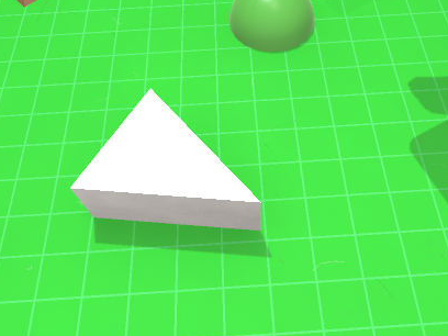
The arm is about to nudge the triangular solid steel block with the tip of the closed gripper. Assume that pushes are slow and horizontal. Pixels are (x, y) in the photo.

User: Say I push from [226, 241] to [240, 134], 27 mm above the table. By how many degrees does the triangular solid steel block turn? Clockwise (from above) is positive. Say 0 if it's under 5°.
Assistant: -55

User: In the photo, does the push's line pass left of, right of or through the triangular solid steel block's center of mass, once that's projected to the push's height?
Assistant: Right of it

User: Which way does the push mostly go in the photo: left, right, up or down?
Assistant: up
